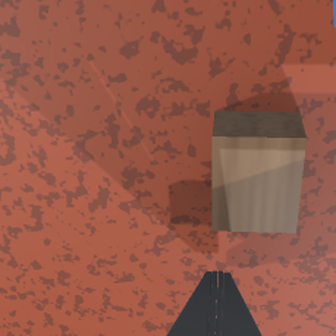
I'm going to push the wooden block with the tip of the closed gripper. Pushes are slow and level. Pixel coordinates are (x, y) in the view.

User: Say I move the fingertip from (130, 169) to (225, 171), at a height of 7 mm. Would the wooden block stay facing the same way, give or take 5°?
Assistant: Yes
